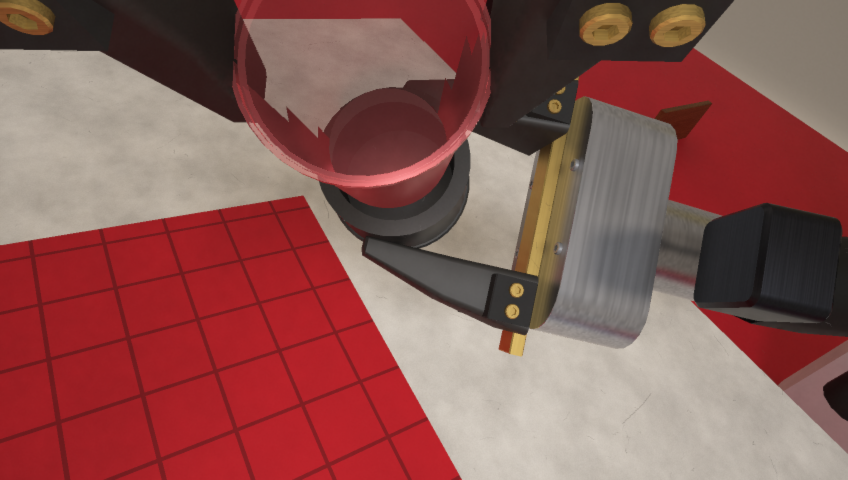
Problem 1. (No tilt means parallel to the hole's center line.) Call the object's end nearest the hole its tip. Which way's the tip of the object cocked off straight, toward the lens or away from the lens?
Away
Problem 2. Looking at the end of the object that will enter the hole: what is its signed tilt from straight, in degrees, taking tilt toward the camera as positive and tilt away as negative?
-6°
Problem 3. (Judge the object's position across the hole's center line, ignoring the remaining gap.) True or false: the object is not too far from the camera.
True
